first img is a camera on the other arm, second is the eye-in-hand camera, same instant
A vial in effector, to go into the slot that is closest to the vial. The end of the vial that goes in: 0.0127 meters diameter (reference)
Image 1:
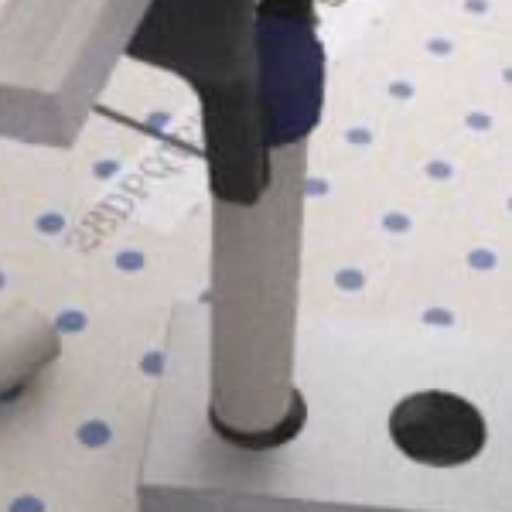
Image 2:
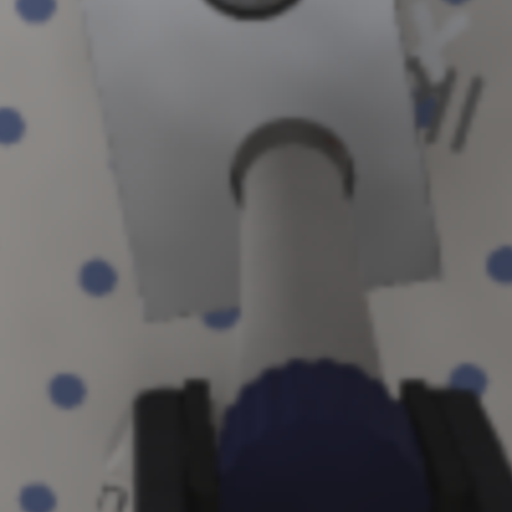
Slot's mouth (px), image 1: (257, 410)
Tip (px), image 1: (250, 403)
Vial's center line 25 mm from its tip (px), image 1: (254, 292)
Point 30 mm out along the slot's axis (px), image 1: (263, 277)
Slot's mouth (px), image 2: (292, 177)
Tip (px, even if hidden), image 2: (293, 190)
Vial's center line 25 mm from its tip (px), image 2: (300, 272)
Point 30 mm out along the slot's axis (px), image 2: (301, 274)
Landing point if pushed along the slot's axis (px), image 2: (292, 186)
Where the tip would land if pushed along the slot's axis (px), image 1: (250, 409)

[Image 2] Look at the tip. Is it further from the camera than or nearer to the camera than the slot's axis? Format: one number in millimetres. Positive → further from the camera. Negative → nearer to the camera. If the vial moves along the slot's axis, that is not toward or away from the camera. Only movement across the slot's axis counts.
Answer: +1.2

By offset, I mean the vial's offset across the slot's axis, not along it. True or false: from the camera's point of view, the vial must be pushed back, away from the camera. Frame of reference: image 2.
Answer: False
